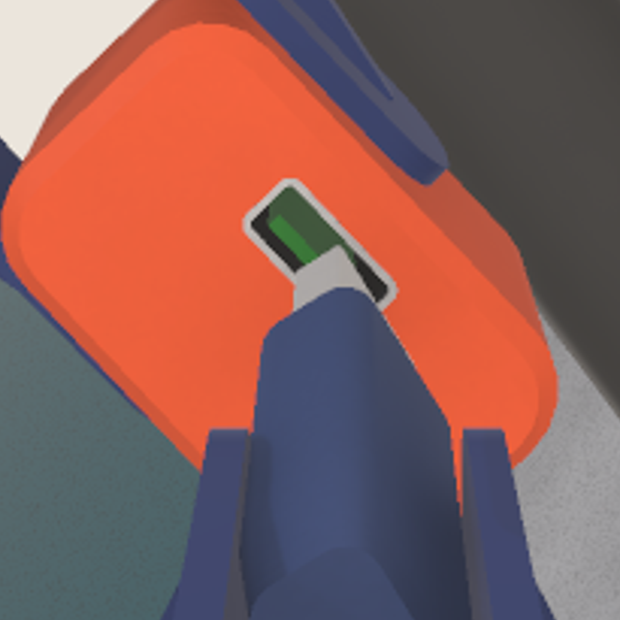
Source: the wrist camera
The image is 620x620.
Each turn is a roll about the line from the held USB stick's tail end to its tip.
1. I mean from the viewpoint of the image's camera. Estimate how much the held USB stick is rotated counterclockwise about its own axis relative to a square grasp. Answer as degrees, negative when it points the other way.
31.6
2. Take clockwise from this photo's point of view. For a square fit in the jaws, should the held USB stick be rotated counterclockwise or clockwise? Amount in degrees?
Clockwise, 31.6 degrees
